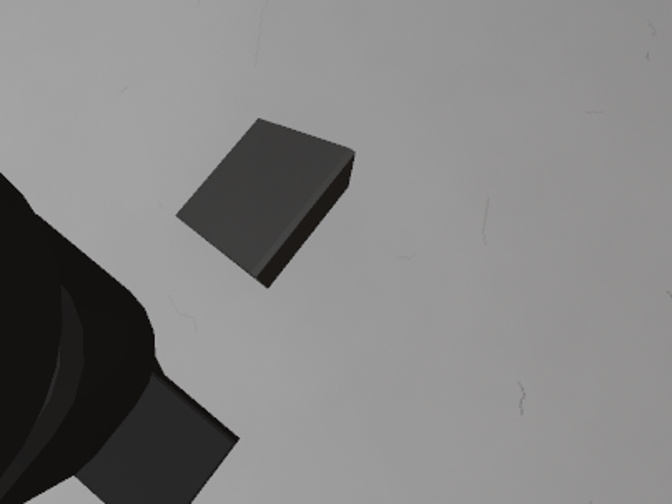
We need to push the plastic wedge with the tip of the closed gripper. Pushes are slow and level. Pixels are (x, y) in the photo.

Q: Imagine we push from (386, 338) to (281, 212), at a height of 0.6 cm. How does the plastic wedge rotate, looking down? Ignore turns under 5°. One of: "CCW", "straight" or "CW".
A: straight
